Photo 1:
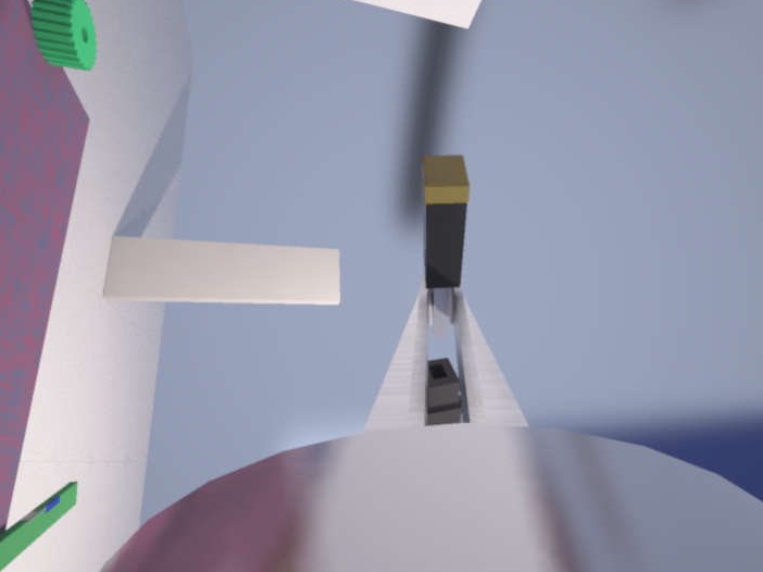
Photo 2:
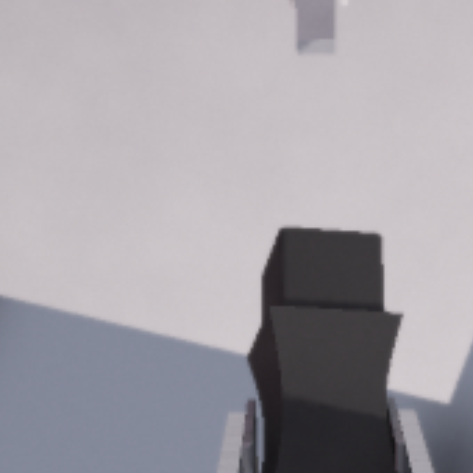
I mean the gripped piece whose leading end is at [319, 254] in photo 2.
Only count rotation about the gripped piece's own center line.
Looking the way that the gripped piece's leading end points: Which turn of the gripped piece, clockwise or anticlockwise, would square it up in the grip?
Anticlockwise
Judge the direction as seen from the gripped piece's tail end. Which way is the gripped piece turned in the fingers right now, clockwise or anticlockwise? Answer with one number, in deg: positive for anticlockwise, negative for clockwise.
-11
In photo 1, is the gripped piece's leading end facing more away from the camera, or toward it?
Toward
